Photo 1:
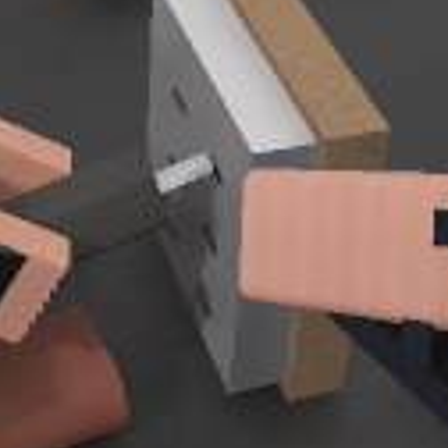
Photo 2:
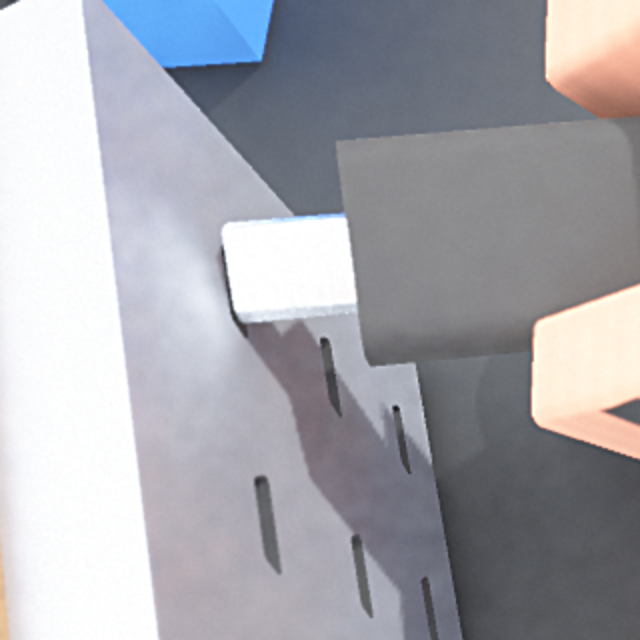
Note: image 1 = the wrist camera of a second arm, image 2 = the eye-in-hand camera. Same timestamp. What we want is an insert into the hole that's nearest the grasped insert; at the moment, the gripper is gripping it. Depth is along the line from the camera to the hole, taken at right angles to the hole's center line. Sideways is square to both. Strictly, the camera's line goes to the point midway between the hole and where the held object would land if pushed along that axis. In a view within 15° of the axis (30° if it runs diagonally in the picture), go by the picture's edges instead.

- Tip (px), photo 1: (210, 160)
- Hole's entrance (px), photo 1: (215, 169)
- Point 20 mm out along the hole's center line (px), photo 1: (95, 190)
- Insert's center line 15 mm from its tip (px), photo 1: (124, 196)
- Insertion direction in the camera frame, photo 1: [0.93, -0.16, 0.32]
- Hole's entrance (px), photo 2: (234, 288)
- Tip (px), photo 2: (230, 272)
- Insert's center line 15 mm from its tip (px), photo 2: (431, 254)
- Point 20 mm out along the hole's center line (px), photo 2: (475, 196)
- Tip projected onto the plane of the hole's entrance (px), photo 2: (219, 276)
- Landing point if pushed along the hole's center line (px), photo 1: (215, 159)
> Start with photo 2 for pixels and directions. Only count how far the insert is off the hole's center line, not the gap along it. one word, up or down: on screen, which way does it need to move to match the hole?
down
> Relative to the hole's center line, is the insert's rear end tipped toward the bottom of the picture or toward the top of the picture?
Down
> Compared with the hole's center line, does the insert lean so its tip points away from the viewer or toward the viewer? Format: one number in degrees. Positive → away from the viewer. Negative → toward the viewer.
-14.4
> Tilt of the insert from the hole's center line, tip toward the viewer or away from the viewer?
Toward
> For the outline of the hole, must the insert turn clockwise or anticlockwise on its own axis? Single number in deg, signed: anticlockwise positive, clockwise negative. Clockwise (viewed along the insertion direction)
-23.2
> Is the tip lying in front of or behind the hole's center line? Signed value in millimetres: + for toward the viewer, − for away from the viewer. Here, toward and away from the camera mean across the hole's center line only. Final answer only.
2
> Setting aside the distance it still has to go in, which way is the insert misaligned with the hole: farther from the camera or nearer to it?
Nearer
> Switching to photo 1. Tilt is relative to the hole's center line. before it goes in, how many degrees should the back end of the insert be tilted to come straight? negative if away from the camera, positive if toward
+15.7°
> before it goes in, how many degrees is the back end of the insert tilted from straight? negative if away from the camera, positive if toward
-15.7°
